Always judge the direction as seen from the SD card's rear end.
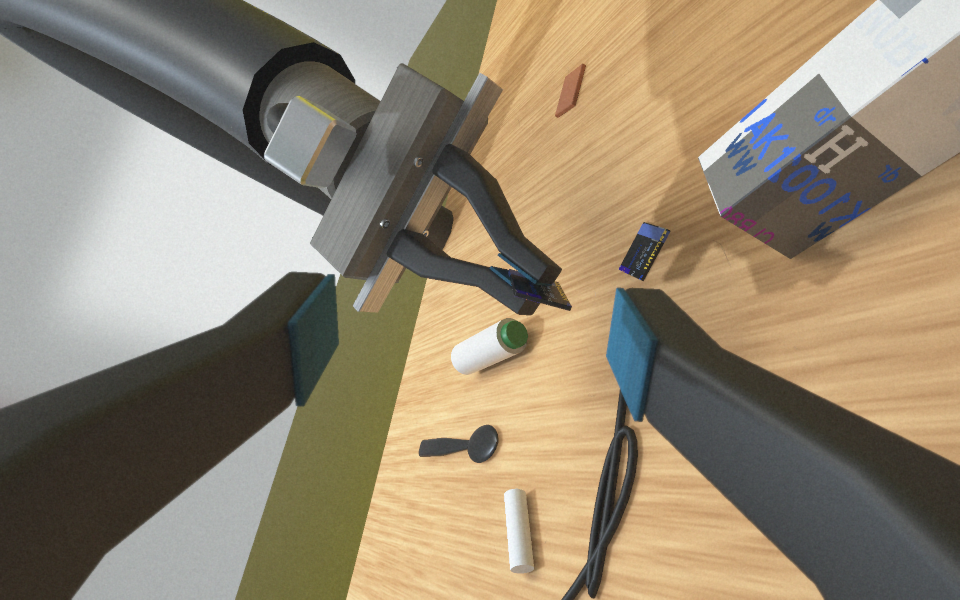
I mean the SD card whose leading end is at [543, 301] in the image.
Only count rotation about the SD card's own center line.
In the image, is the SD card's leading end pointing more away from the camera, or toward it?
Toward
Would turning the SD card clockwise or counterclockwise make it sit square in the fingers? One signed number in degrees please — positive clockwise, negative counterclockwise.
-14
